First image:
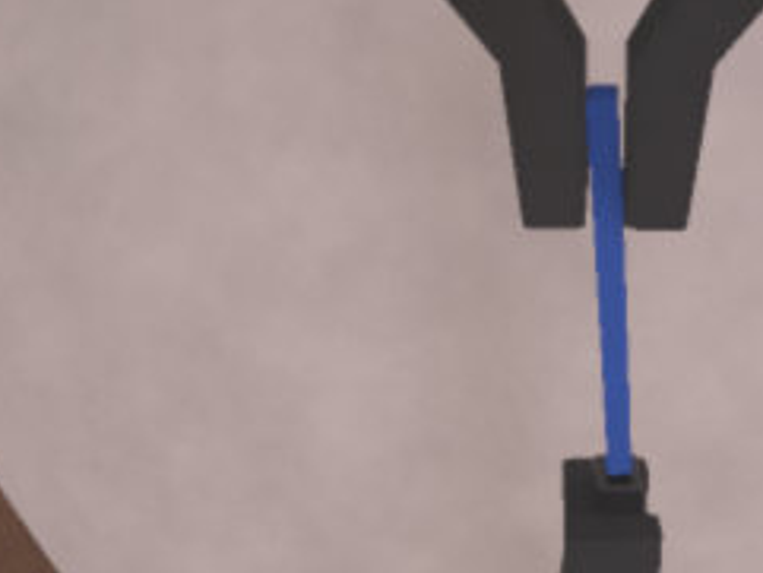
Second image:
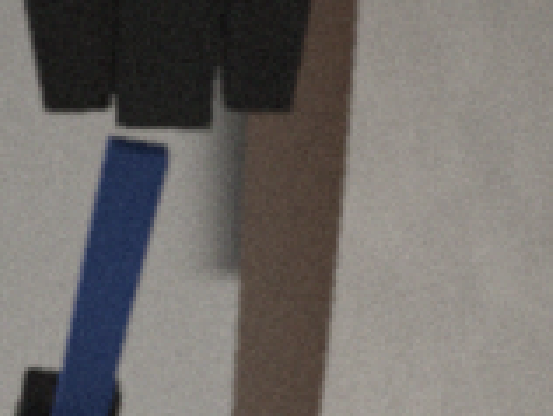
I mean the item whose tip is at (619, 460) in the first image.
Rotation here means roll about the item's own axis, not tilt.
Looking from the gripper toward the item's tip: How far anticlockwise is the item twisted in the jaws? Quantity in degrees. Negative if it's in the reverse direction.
0
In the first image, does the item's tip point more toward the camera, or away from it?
away
